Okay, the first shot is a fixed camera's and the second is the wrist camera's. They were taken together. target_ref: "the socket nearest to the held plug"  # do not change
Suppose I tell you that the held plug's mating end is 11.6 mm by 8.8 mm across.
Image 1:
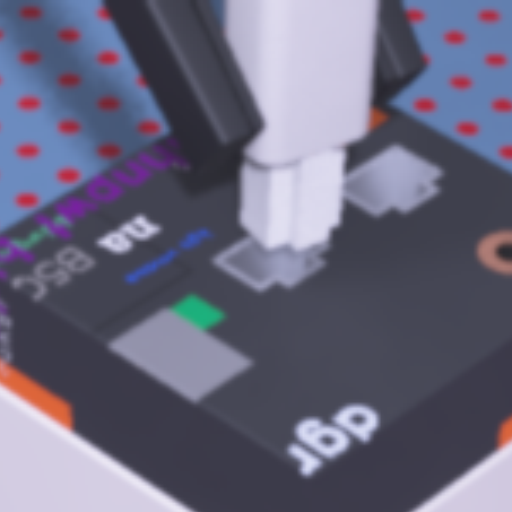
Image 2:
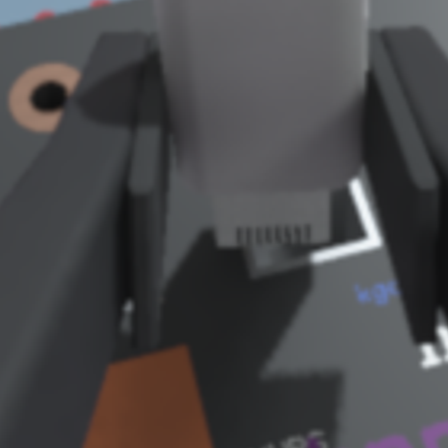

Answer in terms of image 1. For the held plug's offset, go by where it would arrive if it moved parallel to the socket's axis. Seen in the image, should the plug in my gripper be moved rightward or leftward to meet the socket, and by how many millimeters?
Leftward, 2.4 mm
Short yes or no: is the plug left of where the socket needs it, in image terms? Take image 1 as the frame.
No
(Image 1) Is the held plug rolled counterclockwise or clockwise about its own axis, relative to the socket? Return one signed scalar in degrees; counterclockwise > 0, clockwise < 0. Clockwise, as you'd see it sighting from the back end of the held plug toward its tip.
-13.7
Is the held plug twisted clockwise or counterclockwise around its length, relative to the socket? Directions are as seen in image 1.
Clockwise
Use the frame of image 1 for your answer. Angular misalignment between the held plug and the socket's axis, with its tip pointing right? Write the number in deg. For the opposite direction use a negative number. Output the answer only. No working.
-1.1
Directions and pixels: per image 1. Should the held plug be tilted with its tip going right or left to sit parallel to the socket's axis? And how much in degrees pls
1.1° right
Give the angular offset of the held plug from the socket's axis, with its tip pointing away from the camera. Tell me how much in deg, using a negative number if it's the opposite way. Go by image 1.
-0.8
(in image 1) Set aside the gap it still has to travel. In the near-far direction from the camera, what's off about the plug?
It's too far from the camera.
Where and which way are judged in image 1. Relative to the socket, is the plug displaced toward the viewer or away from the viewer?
Away from the viewer
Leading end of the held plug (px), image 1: [290, 225]
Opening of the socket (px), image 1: [271, 253]
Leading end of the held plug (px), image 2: [272, 216]
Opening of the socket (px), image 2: [304, 223]
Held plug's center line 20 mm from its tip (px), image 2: [267, 109]
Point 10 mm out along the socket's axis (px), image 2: [305, 173]
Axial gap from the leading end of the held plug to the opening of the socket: 2.9 mm
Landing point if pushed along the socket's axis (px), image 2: [272, 230]
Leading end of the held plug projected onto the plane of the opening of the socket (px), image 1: [289, 242]
